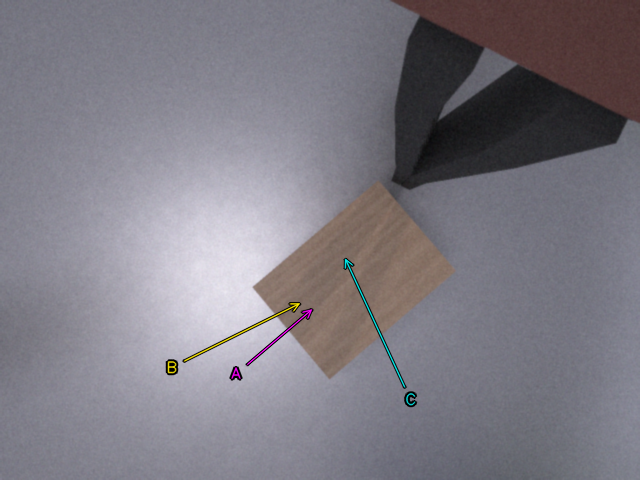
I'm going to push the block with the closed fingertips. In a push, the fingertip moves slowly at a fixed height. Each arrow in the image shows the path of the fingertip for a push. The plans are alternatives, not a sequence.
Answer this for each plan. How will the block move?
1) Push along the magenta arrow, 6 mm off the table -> It slides along with almost no turn.
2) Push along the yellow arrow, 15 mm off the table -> It slides along with almost no turn.
